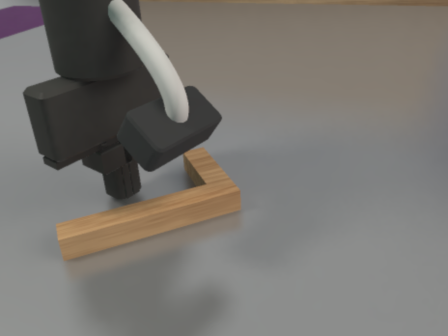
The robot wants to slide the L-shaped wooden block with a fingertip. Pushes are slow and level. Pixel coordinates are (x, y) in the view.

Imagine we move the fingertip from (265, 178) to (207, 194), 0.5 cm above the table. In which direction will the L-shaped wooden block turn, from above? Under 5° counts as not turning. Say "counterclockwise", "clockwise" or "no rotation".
no rotation
